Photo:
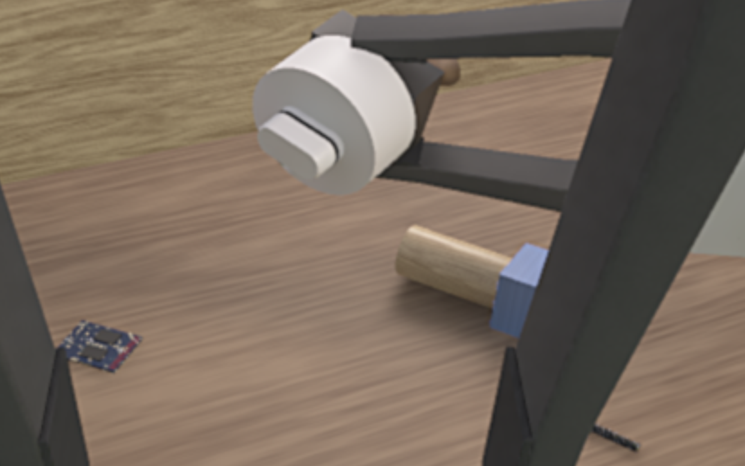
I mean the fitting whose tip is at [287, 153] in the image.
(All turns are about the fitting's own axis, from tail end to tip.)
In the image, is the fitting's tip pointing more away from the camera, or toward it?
toward

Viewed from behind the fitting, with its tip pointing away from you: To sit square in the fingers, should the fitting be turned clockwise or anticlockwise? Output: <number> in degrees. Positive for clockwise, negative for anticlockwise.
+15

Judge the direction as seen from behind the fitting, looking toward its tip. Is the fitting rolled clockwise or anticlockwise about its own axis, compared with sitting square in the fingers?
anticlockwise

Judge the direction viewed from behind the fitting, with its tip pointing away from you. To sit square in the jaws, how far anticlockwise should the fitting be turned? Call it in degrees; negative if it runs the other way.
-15

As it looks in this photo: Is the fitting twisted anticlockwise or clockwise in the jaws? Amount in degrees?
clockwise, 15°
